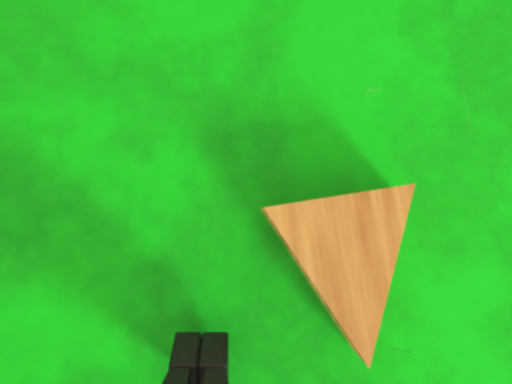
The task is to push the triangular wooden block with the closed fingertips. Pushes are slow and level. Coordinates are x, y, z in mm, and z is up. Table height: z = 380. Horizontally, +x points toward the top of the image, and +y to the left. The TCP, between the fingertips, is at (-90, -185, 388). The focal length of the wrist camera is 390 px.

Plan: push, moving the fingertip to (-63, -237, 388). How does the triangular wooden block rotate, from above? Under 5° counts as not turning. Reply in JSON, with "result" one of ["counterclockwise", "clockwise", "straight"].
{"result": "counterclockwise"}

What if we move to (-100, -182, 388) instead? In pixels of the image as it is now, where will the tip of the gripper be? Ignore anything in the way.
(195, 380)

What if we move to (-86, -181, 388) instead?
(191, 341)
